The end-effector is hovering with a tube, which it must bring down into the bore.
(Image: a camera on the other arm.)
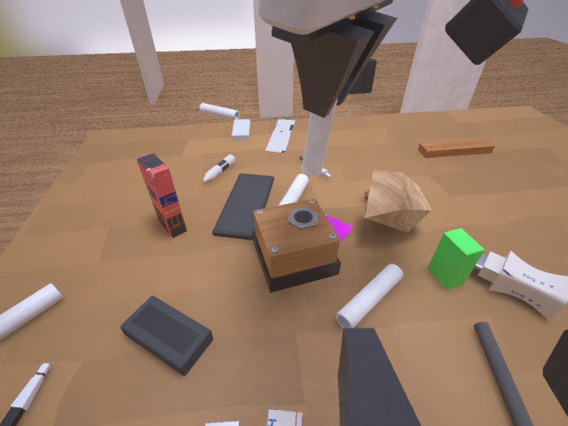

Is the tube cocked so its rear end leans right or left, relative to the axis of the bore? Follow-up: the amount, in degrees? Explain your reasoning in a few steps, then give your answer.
Leading end at (311, 169)
30 mm back along its center line: (317, 137)
If it were straight, that would be at (313, 135)
The difference has a component of 3.8 px right
At about 1.36 px/mm, that's 3.8 / 1.36 = 2.8 mm
Its rear end leans asin(2.8 / 30) = 5° that way, so its leading end points left
Final answer: Right, 5 degrees

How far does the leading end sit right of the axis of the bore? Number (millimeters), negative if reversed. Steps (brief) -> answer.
Leading end at (311, 169), bore at (303, 216)
Gap along the axis ≈ 50.2 mm
Pushed straight in, it lands at (308, 216)
Its miss has a component of 5.1 px right
Scale that way ≈ 1.1 px/mm
Offset = 5.1 / 1.1 = 4.6 mm
Final answer: 4.6

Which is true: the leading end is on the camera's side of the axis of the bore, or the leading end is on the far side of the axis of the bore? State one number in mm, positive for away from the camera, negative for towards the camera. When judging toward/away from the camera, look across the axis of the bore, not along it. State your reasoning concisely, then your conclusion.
Leading end at (311, 169), bore at (303, 216)
Gap along the axis ≈ 50.2 mm
Pushed straight in, it lands at (308, 216)
Its miss has a component of 0.8 px away from the camera
Scale that way ≈ 0.73 px/mm
Offset = 0.8 / 0.73 = 1.1 mm
Final answer: 1.1
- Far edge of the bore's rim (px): (303, 210)
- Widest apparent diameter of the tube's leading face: 20 px
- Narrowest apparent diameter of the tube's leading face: 12 px
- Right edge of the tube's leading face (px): (321, 171)
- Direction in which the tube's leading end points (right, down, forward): [-0.08, 0.69, 0.72]
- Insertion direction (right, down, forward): [0.00, 0.75, 0.66]
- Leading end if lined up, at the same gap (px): (305, 170)
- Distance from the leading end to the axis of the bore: 4.8 mm
